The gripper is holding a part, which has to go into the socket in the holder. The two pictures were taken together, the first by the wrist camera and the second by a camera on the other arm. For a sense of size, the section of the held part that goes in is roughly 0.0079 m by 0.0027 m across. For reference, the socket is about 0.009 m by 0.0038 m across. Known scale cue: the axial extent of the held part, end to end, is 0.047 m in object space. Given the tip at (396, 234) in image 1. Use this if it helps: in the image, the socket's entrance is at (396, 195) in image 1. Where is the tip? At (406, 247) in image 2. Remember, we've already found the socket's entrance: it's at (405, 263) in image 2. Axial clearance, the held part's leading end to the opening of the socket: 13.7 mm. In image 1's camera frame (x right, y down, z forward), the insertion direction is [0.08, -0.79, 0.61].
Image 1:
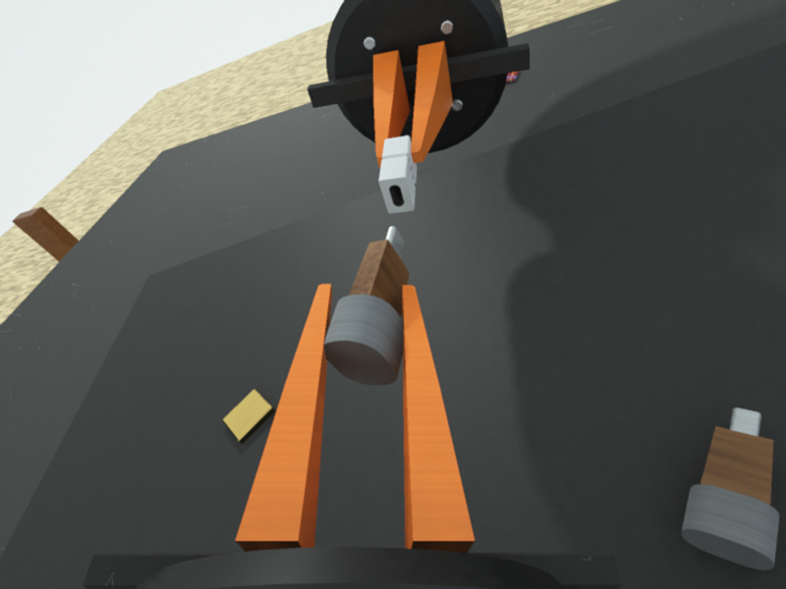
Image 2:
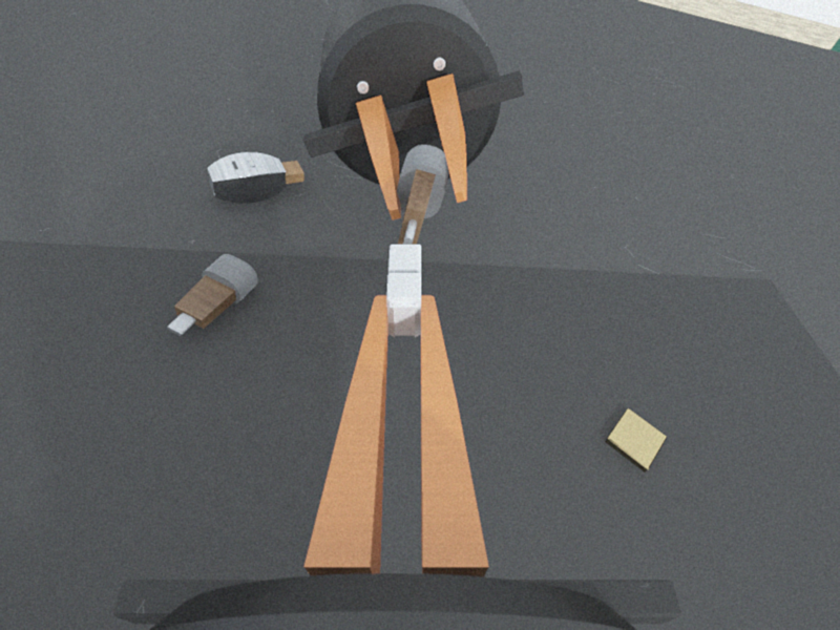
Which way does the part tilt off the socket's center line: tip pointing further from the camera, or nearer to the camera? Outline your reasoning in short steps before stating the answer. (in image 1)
Tip at (396, 234)
30 mm back along its center line: (374, 311)
If it were straight, that would be at (389, 311)
The difference has a component of 2.5 px further from the camera
At about 2.12 px/mm, that's 2.5 / 2.12 = 1.2 mm
Its rear end leans asin(1.2 / 30) = 2° that way, so its tip points nearer to the camera
Answer: nearer
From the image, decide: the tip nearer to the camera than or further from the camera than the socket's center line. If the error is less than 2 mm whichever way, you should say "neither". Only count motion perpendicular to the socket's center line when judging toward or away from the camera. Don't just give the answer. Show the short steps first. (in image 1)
Image 1: tip at (396, 234), socket at (396, 195)
Image 2: tip at (406, 247), socket at (405, 263)
Let g be the gap along the axis, d the offset away from image 1's camera, and s the offset to the right in image 1
s ≈ 1.3 mm
In image 1 it looks 11.9 mm out along the axis: 0.65 g + 0.76 d = 11.9
In image 2 it looks 5.3 mm out along the axis: 0.63 g - 0.73 d - 0.26 s = 5.3
Solving: g = 13.6 mm, d = 4.0 mm
Answer: further
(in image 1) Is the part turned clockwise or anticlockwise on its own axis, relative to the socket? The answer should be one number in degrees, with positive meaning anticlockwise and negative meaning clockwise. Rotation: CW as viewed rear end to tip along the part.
+13
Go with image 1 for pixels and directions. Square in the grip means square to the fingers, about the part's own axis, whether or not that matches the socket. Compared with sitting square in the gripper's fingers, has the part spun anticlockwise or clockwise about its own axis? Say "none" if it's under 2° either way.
anticlockwise
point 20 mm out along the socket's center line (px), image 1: (392, 239)
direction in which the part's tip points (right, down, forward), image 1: [0.21, -0.79, 0.58]
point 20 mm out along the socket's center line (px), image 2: (406, 224)
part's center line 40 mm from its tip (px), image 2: (422, 182)
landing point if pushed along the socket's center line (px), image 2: (405, 274)
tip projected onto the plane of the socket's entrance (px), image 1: (399, 205)
